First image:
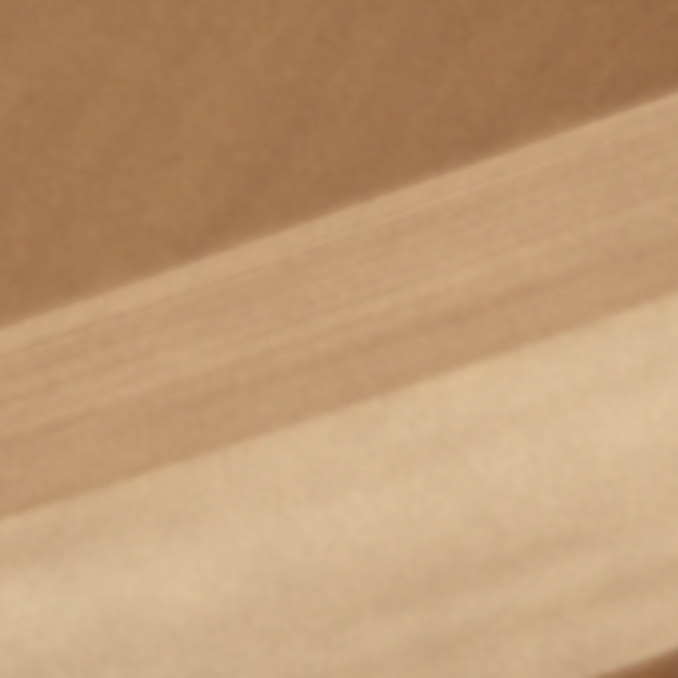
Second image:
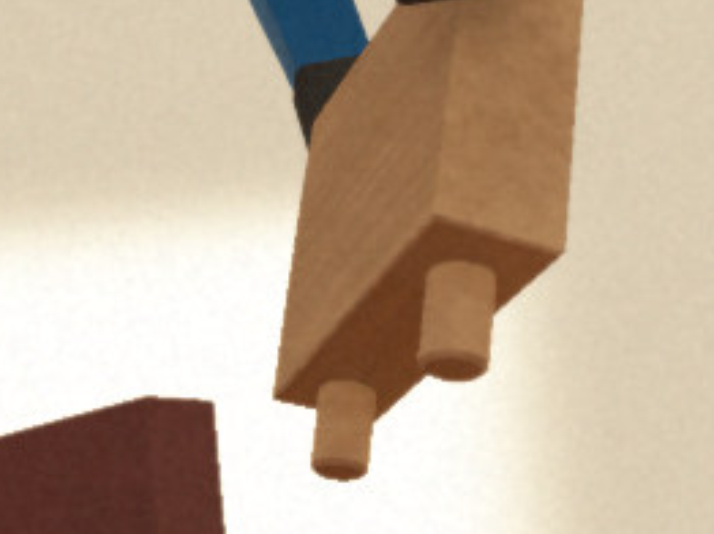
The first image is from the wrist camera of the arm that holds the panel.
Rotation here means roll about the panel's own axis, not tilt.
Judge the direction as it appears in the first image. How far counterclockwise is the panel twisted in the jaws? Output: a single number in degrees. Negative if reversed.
+16.1
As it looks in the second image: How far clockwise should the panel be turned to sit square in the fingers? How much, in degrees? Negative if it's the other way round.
-16.1
